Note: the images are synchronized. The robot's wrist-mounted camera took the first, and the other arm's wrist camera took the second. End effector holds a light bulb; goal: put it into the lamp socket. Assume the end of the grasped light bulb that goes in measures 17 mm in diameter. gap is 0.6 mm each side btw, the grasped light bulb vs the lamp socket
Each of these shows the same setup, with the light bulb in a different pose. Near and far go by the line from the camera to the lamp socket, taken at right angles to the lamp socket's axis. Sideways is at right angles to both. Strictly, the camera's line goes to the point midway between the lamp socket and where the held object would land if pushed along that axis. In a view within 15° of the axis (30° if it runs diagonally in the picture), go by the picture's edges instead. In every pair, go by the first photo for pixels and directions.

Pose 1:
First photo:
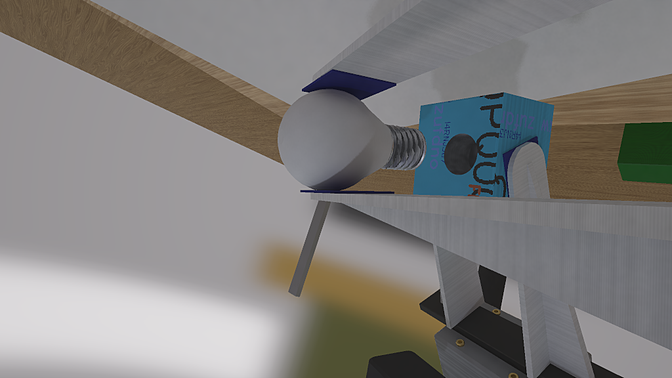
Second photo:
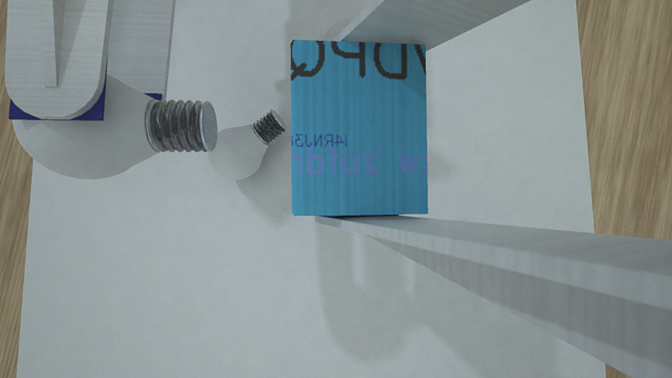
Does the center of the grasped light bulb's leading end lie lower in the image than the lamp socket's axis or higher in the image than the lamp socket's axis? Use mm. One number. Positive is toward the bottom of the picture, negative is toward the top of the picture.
0
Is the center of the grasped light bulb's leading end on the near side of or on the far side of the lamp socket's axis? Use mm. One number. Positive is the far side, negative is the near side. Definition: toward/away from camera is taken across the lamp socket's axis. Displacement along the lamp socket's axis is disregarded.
0
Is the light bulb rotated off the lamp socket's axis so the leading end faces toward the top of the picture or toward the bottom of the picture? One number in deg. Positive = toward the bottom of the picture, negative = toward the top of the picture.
0
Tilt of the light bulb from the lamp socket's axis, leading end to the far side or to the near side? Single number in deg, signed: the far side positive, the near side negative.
0
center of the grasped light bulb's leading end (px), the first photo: (412, 149)
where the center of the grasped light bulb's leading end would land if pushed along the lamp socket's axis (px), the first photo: (459, 154)
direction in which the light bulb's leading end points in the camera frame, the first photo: [0.87, 0.01, 0.49]

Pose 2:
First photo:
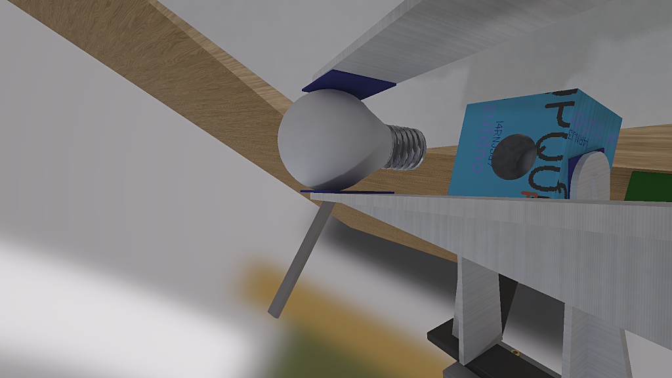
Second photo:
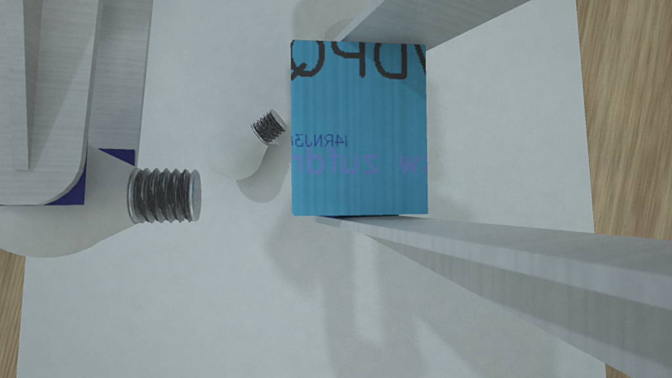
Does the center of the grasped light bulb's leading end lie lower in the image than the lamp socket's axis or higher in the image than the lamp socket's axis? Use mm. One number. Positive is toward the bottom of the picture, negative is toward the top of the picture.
10
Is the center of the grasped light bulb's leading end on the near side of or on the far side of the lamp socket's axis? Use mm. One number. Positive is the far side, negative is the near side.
21
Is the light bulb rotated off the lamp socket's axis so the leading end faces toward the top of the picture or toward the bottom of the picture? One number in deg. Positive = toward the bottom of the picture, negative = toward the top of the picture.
-9
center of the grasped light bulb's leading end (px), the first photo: (412, 149)
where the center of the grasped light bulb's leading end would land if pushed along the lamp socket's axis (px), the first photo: (462, 165)
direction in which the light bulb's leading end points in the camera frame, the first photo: [0.87, 0.01, 0.49]

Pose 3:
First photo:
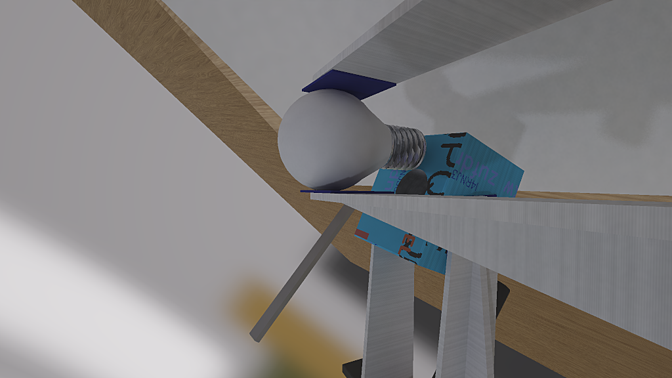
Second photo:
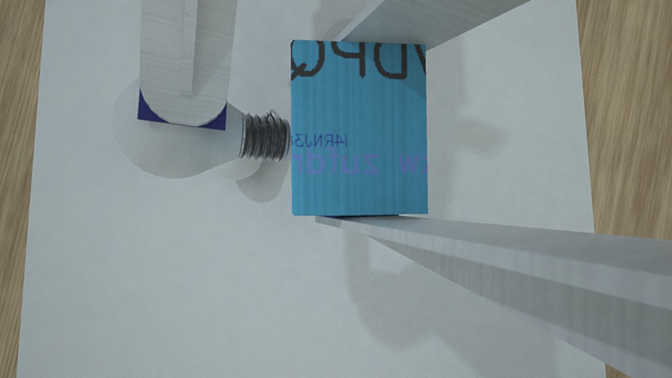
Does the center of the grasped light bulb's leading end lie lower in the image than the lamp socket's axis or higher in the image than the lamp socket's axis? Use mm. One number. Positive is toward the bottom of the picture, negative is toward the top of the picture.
-14
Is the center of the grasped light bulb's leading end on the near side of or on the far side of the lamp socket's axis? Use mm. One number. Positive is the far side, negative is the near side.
6
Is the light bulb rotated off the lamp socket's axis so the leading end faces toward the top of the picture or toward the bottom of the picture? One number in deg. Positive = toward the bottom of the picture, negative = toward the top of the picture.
-18
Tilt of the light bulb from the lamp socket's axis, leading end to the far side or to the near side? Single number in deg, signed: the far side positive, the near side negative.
9
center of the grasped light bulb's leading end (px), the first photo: (412, 149)
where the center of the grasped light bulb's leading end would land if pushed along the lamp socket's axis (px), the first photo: (420, 154)
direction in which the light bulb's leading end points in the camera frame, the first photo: [0.87, 0.01, 0.49]

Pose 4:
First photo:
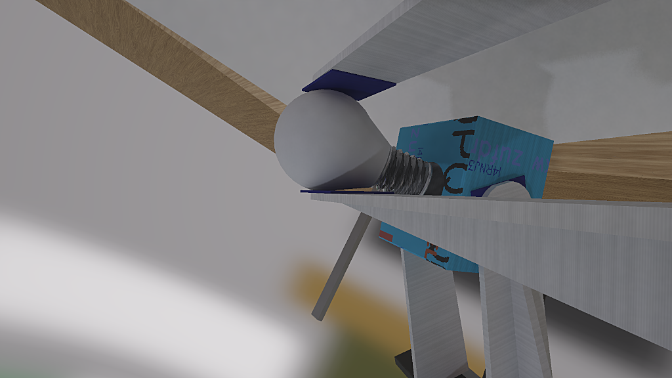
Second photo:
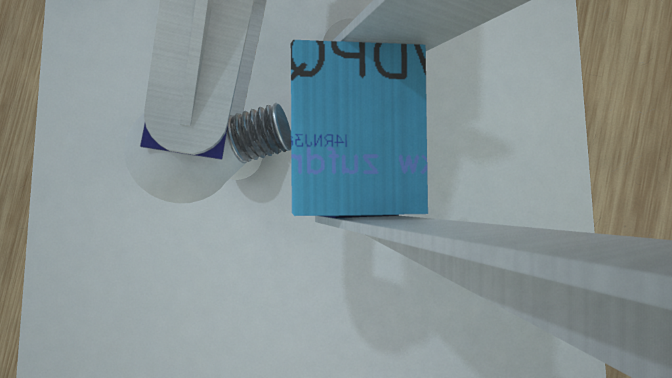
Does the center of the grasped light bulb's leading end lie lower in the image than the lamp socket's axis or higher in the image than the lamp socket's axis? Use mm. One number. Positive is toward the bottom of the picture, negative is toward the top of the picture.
0
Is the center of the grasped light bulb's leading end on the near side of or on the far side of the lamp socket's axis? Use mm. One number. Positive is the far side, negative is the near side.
0
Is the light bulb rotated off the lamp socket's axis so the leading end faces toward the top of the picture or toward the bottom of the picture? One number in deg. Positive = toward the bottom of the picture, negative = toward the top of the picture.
12
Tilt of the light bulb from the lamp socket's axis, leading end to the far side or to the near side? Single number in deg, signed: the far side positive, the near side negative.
-14
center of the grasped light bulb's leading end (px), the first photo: (420, 184)
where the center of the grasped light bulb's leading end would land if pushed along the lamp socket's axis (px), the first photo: (428, 185)
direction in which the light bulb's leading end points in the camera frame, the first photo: [0.91, 0.38, 0.15]

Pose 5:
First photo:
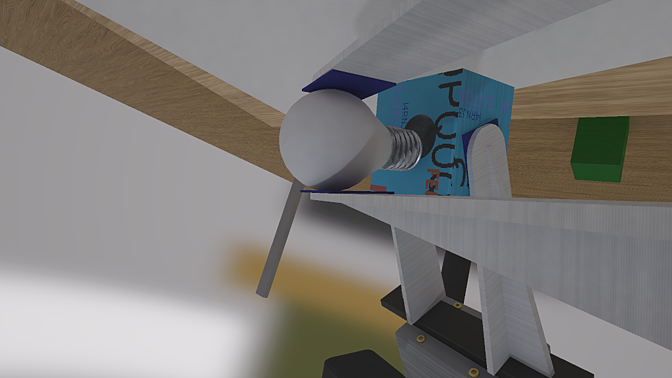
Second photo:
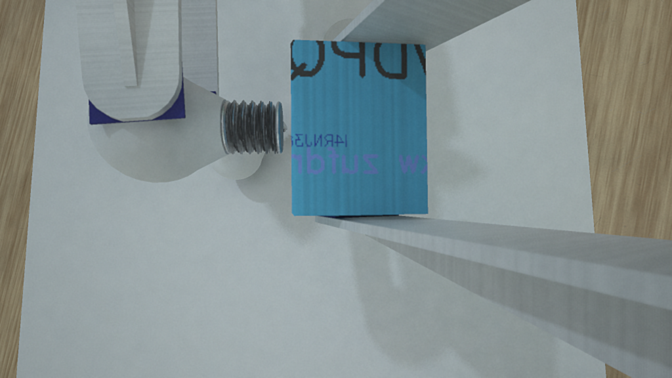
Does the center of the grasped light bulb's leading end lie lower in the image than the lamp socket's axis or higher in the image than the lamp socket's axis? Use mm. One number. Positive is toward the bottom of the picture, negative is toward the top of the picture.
6
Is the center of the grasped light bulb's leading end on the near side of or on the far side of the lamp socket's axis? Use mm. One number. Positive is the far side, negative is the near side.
1
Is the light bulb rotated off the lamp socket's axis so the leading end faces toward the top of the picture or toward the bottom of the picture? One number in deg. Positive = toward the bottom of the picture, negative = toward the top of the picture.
0
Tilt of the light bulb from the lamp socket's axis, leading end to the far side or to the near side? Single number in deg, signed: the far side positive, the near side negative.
0
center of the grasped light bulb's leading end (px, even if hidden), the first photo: (407, 150)
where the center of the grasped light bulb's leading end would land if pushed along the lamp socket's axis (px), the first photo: (414, 151)
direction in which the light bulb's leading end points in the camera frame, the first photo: [0.82, 0.01, 0.57]

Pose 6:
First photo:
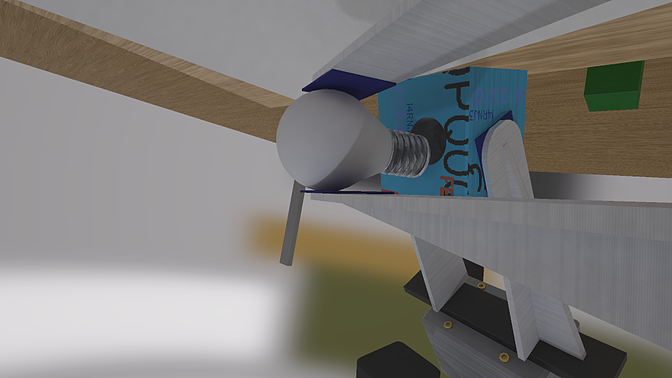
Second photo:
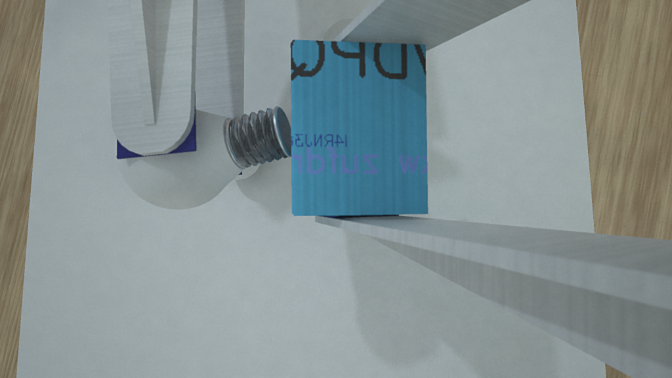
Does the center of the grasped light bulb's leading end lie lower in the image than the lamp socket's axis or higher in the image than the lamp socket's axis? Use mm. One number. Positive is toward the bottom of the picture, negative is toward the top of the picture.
5
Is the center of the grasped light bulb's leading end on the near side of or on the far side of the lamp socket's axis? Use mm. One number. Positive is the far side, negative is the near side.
3
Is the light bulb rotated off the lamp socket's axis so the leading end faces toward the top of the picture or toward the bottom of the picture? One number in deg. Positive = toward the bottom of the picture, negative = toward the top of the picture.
15
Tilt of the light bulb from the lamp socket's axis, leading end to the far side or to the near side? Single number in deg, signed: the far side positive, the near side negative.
-10
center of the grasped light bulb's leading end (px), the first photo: (417, 156)
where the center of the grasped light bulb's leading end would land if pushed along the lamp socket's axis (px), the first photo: (422, 156)
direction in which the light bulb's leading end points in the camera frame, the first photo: [0.91, 0.10, 0.39]
